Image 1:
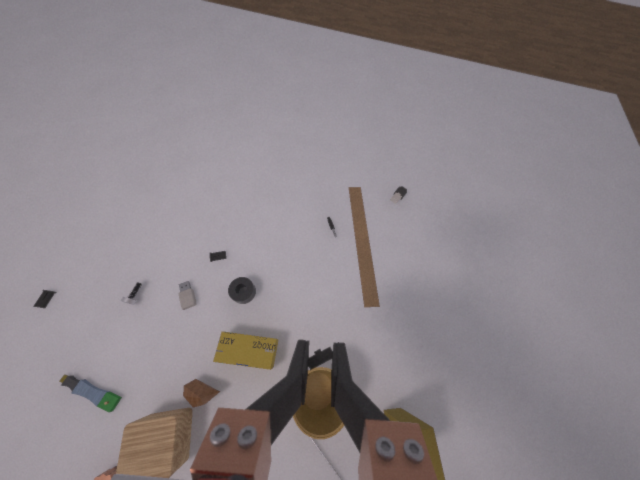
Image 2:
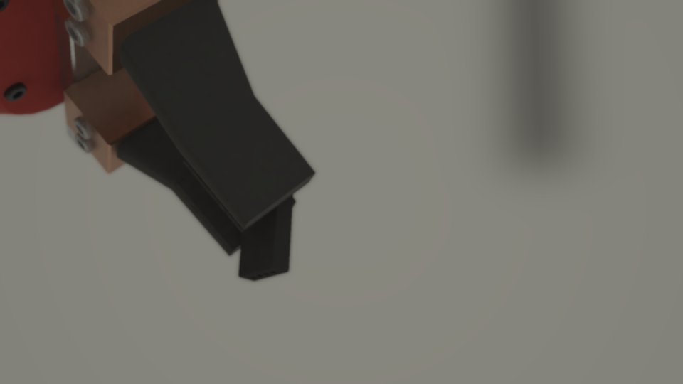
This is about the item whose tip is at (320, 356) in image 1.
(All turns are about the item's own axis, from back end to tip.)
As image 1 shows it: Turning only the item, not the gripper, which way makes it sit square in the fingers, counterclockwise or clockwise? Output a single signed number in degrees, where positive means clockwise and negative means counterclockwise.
+29
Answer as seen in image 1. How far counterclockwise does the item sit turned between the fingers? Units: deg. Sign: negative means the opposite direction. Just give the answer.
+29
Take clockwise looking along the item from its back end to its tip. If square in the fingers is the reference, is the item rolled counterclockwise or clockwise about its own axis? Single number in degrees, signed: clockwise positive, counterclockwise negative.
-29
